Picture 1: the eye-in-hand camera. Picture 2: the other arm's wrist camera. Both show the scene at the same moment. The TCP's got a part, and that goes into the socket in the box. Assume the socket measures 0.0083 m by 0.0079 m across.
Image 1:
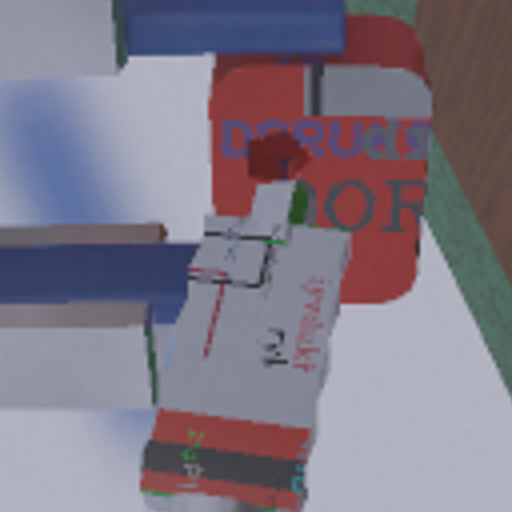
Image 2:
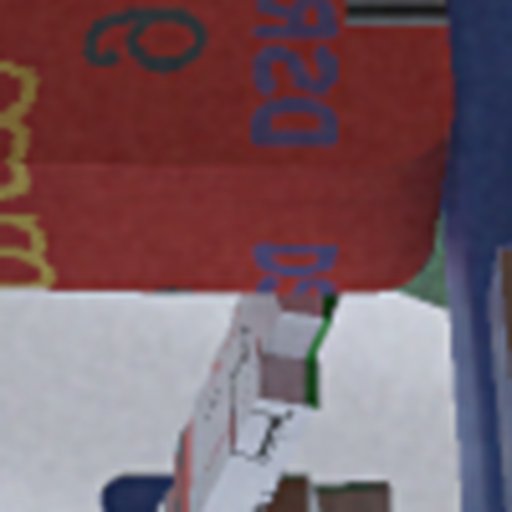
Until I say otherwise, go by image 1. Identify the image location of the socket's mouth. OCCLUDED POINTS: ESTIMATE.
(277, 159)
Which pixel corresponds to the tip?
(285, 199)
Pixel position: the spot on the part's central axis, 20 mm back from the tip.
(253, 344)
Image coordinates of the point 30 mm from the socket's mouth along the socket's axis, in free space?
(274, 305)
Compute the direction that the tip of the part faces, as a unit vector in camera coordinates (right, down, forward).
[0.16, -0.90, 0.40]
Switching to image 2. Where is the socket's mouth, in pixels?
(257, 199)
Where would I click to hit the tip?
(306, 288)
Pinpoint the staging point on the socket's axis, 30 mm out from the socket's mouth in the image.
(266, 381)
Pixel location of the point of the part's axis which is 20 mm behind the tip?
(244, 419)
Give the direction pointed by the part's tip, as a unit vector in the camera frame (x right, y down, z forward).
[0.29, -0.80, -0.53]
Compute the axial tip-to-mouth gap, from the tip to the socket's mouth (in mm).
15
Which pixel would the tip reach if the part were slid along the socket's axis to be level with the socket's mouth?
(305, 187)
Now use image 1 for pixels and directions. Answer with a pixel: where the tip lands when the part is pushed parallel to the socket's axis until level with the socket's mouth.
(286, 134)
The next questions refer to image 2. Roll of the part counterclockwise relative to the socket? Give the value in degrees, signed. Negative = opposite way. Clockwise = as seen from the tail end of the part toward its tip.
0
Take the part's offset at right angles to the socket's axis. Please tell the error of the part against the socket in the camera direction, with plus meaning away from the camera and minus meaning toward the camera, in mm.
+1 mm
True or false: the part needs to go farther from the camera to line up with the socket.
False
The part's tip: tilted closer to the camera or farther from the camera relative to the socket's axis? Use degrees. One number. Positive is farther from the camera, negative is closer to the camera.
9
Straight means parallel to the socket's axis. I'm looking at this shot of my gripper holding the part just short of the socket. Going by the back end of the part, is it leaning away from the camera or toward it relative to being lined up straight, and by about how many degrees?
Toward the camera, 9°
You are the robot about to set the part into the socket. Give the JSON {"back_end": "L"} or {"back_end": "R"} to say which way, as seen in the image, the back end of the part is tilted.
{"back_end": "L"}
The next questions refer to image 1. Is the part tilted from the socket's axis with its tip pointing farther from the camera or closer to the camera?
Closer
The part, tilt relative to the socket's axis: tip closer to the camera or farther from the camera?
Closer
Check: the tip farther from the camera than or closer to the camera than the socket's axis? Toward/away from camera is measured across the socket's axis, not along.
Closer
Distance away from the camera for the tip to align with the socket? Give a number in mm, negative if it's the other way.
4
